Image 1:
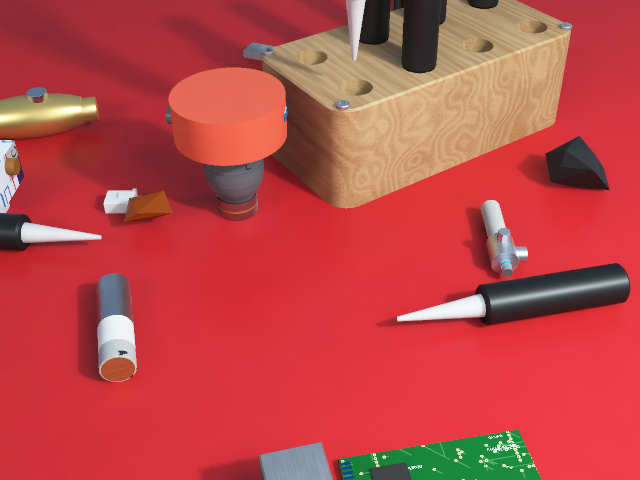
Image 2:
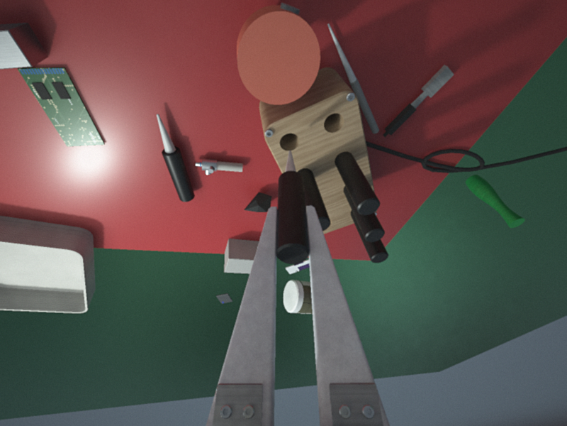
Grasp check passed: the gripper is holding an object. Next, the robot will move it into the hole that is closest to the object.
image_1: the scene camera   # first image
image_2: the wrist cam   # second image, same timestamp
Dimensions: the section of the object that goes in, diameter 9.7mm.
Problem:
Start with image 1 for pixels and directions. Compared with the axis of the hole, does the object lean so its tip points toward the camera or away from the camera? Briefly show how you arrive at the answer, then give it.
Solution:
If it were straight, the object would be seen about 63° from end-on
It's seen about 55° from end-on
Its tail end leans 63 - 55 = 8° toward the camera, so its tip points away from the camera
=> Away

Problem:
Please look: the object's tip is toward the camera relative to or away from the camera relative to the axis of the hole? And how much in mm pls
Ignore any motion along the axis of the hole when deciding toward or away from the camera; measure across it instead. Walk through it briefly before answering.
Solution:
Image 1: tip at [354, 59], hole at [355, 87]
Image 2: tip at [290, 151], hole at [289, 142]
Let g be the gap along the axis, d the offset away from image 1's camera, and s the offset to the right in image 1
s ≈ -0.8 mm
In image 1 it looks 12.5 mm out along the axis: 0.88 g + 0.47 d = 12.5
In image 2 it looks -1.6 mm across the axis (right is positive): 0.87 d - 0.5 s = -1.6
Solving: g = 15.4 mm, d = -2.3 mm
=> Toward, 2.3 mm
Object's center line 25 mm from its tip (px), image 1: [355, 11]
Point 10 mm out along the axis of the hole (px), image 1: [355, 67]
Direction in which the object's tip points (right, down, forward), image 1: [0.01, 0.68, 0.73]
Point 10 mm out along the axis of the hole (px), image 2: [291, 149]
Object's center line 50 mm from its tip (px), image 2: [291, 193]
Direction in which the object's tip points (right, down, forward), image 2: [0.00, -0.70, 0.71]
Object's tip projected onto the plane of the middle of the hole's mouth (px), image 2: [287, 141]
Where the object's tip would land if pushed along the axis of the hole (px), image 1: [353, 89]
